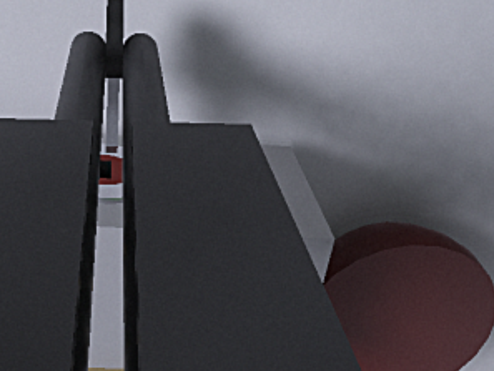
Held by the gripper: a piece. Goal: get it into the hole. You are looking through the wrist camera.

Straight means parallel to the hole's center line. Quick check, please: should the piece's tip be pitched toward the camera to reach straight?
No
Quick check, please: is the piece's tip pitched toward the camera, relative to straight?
Yes
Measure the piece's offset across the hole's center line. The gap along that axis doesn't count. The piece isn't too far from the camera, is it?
No, it isn't.
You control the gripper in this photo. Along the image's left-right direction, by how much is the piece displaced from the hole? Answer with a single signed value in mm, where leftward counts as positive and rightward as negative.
-1.1 mm
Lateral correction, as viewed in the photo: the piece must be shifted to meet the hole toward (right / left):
Left
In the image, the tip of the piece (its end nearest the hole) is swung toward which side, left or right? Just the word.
right
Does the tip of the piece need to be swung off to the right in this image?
No.
